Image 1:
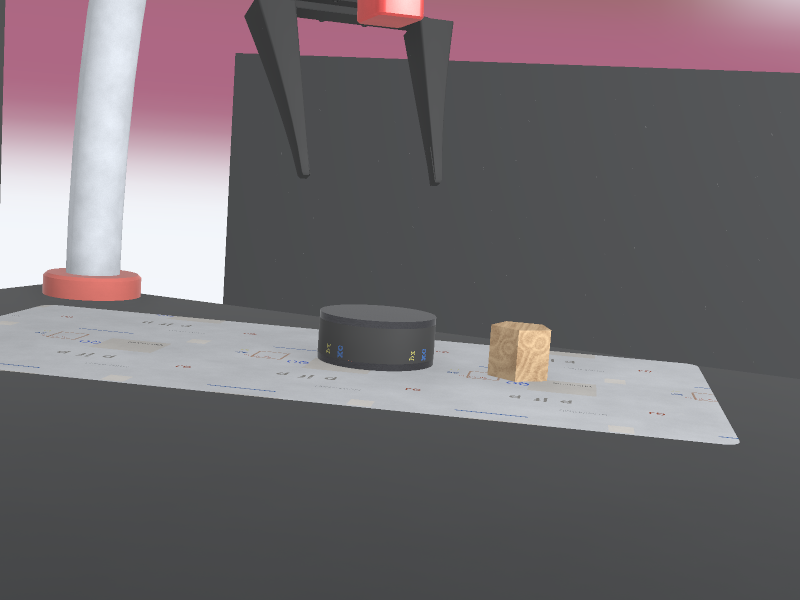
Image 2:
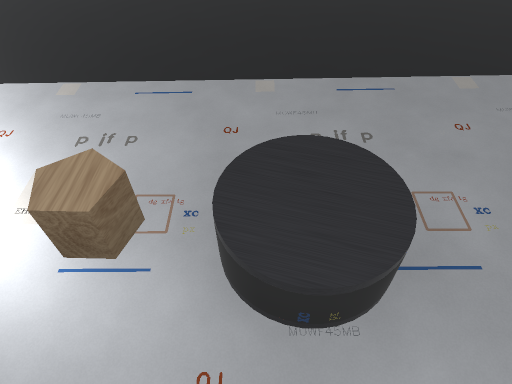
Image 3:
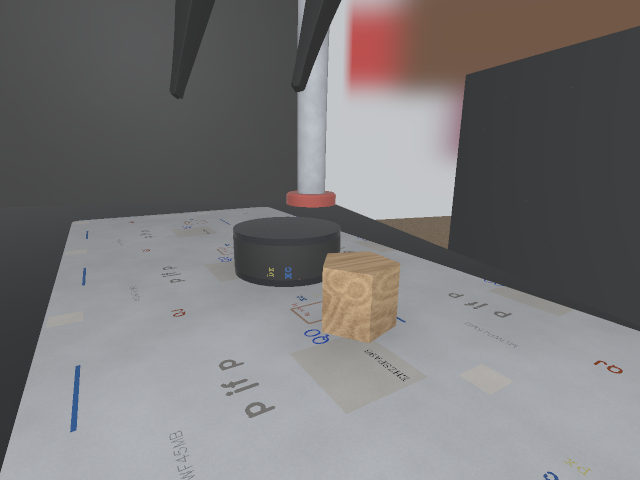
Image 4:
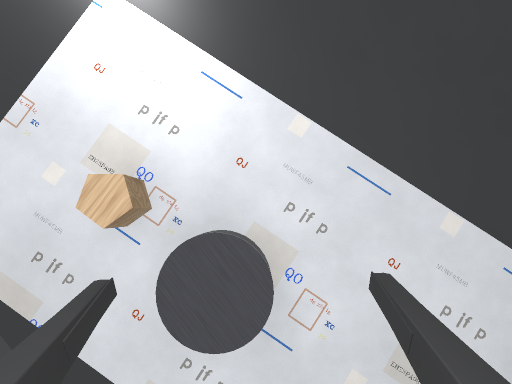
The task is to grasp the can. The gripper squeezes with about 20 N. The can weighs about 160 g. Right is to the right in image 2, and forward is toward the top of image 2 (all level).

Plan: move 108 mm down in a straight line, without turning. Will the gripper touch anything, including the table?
Yes
